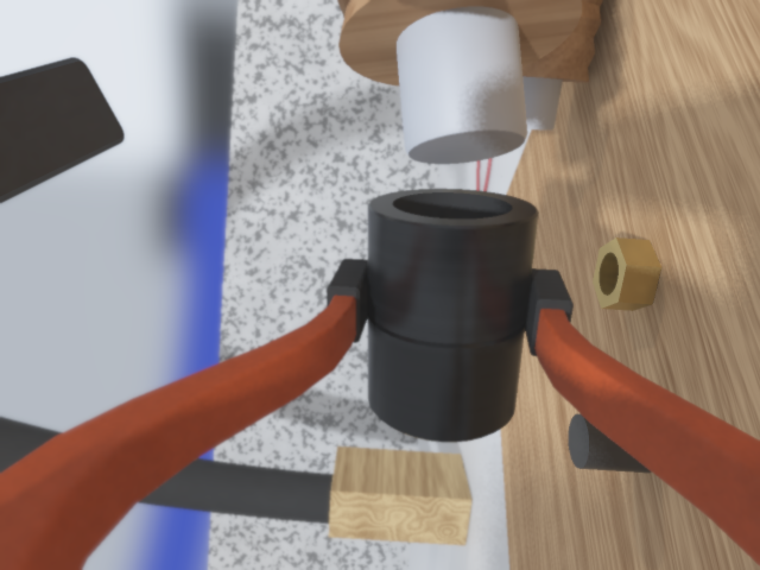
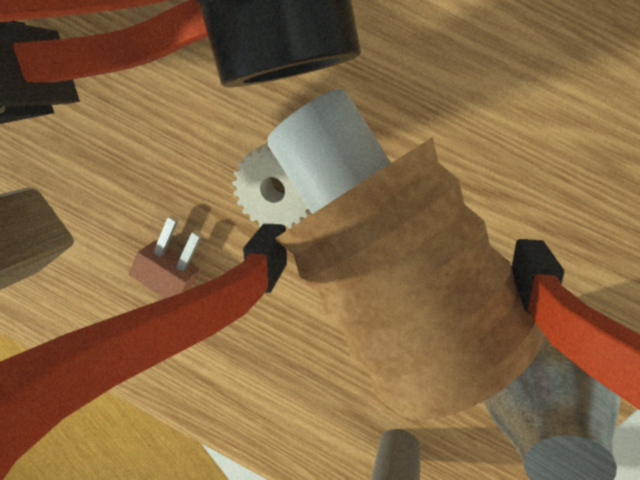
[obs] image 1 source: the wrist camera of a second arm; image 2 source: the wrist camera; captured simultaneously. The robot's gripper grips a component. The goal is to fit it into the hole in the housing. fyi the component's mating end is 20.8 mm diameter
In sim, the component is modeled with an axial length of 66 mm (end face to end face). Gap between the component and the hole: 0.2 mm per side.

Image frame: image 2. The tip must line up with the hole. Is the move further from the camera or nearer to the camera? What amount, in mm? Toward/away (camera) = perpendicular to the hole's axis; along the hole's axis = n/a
Nearer, 1.7 mm

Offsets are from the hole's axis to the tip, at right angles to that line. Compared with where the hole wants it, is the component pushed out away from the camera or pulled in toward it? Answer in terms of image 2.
Pushed out

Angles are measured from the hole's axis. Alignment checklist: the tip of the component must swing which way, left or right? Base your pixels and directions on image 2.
right

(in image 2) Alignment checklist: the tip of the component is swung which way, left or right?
left

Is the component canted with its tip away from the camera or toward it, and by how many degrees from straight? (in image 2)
Tip away from the camera, 13°

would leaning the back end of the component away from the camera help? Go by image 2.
yes

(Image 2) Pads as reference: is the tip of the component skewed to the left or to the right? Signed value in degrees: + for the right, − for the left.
-35
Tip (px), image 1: [465, 149]
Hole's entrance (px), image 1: [451, 204]
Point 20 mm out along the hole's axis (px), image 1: [458, 84]
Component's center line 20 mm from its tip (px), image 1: [455, 34]
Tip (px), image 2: [305, 116]
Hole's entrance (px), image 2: [291, 71]
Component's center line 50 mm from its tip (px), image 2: [425, 305]
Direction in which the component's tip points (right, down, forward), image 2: [-0.54, -0.84, -0.05]
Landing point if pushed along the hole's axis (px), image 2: [295, 71]
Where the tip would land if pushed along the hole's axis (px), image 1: [462, 204]

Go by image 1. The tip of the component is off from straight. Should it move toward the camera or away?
away

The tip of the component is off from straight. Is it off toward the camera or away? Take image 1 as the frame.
toward

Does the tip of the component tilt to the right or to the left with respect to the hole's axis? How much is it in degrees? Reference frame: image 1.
Right, 8°

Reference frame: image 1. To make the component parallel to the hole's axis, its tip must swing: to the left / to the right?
Left
